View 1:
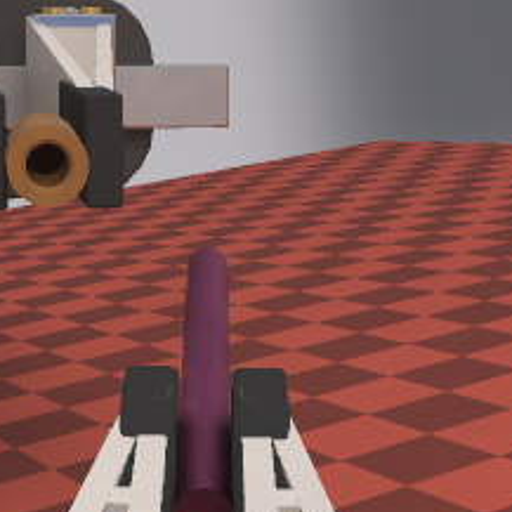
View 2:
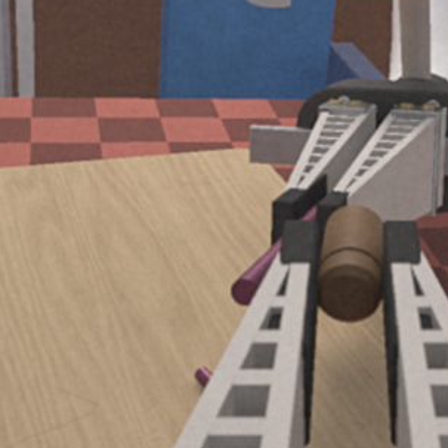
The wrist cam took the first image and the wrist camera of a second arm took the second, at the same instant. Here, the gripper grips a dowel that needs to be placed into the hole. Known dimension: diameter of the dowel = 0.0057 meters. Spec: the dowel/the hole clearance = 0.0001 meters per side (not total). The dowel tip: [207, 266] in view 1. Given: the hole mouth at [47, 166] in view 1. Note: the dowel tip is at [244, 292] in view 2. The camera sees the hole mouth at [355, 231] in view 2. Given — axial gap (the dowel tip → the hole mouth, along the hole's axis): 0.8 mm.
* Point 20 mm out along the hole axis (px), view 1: [53, 184]
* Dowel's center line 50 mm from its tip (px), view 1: [204, 440]
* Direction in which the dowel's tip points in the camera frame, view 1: [0.01, -0.40, 0.92]
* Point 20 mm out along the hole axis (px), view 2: [359, 188]
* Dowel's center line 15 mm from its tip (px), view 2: [266, 269]
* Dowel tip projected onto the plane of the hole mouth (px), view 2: [243, 294]
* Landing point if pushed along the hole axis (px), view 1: [206, 265]
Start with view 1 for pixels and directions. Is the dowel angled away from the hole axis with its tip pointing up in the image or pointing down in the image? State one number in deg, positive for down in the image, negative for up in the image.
-11
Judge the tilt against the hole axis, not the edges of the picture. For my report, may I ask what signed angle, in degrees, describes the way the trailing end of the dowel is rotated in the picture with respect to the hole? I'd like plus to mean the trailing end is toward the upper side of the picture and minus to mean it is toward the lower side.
-11°
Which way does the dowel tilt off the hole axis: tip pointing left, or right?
Right
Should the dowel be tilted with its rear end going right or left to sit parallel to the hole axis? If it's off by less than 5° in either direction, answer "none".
Right
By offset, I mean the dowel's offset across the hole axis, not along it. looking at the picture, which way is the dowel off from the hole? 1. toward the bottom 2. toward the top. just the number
1
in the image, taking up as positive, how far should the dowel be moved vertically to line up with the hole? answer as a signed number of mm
+14 mm
